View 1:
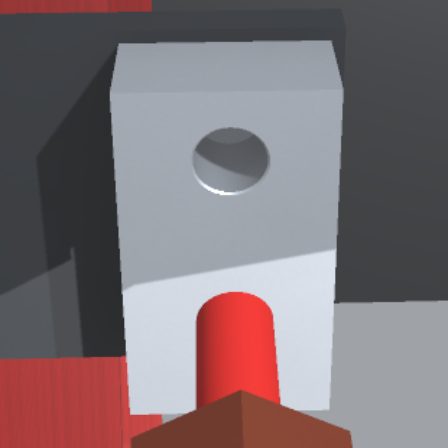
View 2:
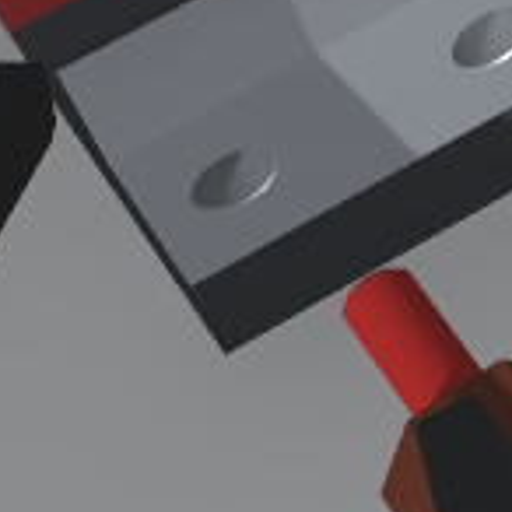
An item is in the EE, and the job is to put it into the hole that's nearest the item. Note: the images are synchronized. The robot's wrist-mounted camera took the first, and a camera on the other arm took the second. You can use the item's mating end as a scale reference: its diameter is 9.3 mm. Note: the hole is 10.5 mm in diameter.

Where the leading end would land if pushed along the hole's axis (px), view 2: x=287, y=151
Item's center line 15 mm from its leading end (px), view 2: x=441, y=383
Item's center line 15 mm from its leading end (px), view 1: x=238, y=417
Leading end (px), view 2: x=374, y=291
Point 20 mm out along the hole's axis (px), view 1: x=233, y=252
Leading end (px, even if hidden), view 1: x=234, y=316
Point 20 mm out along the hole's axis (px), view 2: x=308, y=302
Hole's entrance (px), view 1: x=230, y=161
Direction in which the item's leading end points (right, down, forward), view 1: [-0.04, -0.47, 0.88]
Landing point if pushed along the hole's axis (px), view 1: x=230, y=204
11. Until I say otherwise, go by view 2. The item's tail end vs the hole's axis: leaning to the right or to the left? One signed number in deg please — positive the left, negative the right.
-3
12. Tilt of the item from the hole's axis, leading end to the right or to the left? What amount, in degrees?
Left, 3 degrees
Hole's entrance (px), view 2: x=234, y=180
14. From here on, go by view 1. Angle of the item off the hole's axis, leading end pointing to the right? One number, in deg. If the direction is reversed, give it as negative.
0
